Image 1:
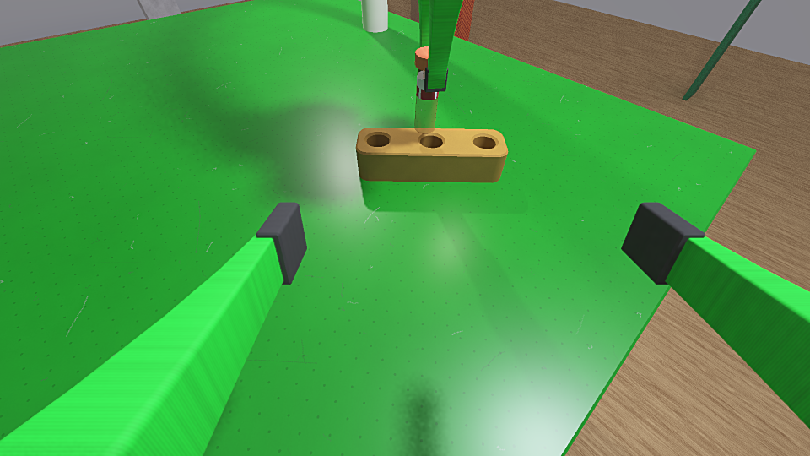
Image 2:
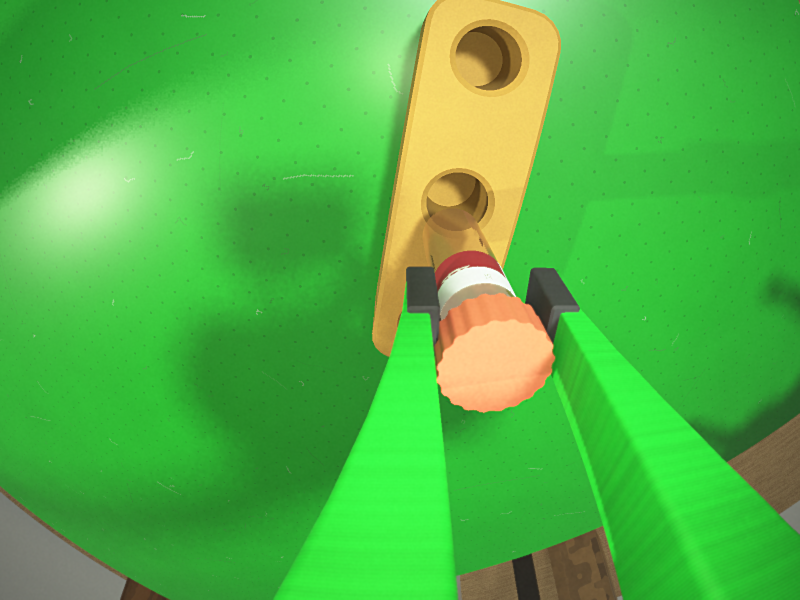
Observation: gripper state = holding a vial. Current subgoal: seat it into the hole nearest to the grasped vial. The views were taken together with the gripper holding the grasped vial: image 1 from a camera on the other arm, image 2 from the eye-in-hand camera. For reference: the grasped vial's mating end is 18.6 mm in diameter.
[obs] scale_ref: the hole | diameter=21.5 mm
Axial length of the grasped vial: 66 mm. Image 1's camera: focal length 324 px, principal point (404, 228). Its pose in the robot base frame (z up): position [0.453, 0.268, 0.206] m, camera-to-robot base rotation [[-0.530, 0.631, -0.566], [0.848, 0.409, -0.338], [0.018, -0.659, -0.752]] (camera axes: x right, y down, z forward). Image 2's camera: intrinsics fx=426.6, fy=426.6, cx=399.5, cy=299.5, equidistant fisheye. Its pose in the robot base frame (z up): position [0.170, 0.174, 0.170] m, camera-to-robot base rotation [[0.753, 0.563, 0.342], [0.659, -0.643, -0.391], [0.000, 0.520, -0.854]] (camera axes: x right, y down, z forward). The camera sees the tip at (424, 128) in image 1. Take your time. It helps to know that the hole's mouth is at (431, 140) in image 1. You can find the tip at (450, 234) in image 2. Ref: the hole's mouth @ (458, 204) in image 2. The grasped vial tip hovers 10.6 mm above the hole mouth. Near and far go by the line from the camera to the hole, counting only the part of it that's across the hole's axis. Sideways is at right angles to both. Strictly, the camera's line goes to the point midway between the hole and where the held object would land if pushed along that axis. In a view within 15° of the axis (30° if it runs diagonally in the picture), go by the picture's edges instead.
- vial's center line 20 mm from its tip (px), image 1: (426, 108)
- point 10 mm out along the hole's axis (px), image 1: (432, 130)
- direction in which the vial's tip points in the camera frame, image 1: [-0.02, 0.64, 0.77]
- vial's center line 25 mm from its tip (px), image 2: (463, 270)
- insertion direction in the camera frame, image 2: [0.00, -0.52, 0.85]
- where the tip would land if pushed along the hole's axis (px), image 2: (447, 222)
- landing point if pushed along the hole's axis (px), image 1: (423, 138)
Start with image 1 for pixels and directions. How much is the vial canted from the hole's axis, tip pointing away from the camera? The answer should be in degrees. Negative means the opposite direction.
2
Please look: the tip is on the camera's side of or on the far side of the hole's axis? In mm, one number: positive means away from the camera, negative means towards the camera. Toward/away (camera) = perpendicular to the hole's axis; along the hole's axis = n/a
1.5
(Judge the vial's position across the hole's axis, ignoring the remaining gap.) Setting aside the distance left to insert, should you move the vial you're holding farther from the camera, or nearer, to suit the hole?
Nearer
